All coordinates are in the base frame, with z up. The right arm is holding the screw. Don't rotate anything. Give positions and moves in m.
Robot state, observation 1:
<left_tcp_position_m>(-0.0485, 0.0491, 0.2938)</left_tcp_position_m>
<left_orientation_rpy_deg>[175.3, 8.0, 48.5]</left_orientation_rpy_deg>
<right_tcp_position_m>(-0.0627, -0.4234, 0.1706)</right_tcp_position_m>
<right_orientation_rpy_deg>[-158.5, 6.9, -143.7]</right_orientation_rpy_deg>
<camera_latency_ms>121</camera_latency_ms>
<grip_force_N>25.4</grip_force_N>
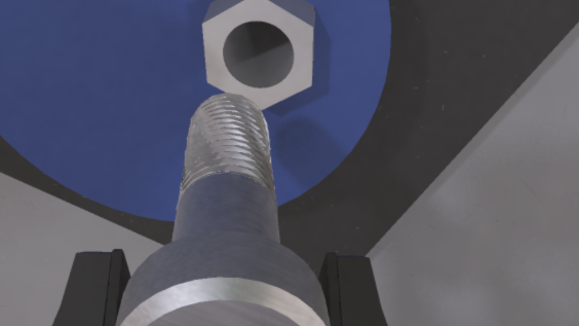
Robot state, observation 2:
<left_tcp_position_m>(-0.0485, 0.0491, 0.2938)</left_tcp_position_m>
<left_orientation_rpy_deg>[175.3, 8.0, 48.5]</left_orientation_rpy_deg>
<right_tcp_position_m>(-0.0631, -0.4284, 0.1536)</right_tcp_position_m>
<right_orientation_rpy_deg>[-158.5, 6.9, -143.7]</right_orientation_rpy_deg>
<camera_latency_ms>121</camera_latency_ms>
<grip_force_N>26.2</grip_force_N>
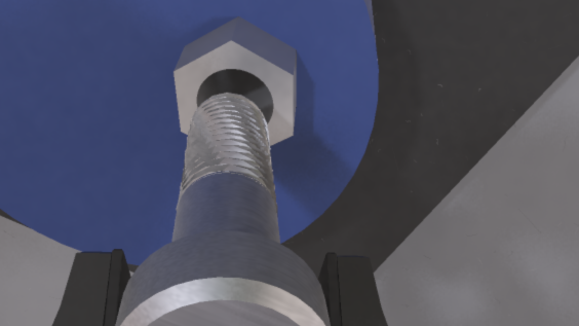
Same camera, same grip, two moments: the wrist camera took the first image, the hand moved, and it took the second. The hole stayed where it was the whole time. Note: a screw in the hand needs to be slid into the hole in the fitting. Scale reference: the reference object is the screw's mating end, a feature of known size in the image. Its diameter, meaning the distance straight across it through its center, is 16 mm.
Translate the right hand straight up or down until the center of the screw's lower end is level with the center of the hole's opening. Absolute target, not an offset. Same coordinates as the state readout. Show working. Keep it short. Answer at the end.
Now at (-0.0631, -0.4284, 0.1536)
Move by (0.0000, 0.0000, -0.0104)
x: -0.0631 + 0.0000 = -0.0631
y: -0.4284 + 0.0000 = -0.4284
z: 0.1536 - 0.0104 = 0.1432
Answer: (-0.0631, -0.4284, 0.1432)
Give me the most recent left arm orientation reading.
[175.3, 8.0, 48.5]
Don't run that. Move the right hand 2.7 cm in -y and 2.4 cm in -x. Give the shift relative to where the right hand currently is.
(-0.0240, -0.0270, 0.0000)
